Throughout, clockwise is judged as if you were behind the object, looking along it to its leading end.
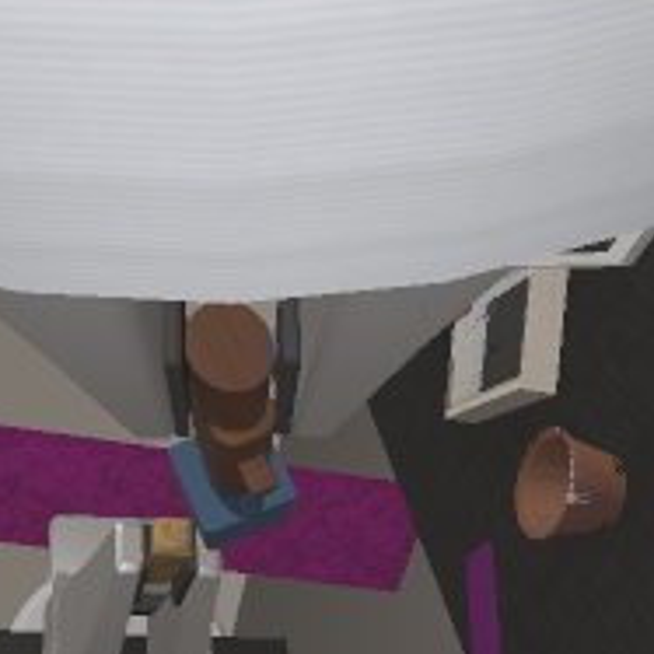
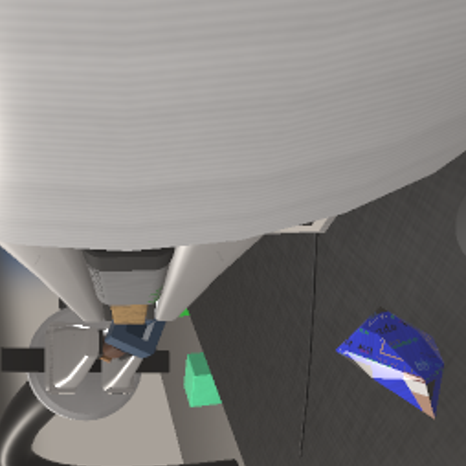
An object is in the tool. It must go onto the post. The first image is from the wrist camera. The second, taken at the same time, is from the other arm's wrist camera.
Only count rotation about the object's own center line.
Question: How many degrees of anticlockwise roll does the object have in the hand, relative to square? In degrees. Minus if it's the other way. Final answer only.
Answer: 23
